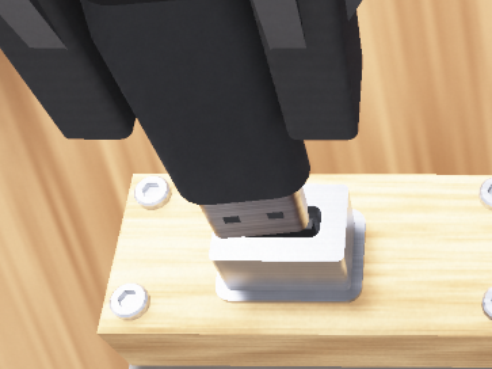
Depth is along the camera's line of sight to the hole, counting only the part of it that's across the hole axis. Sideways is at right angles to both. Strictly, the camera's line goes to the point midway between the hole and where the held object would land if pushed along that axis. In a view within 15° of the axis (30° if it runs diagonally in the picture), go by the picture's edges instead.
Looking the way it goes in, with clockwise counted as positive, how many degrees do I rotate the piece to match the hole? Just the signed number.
+7
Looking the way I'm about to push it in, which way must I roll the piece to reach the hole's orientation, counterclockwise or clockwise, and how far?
Clockwise, 7°.
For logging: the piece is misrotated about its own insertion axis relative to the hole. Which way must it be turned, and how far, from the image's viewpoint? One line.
clockwise 7 degrees
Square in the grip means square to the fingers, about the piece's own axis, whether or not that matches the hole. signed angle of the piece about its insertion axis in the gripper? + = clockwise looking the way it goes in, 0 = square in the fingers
-7°
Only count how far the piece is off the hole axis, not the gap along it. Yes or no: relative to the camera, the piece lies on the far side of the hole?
No
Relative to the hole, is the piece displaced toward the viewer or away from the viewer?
Toward the viewer
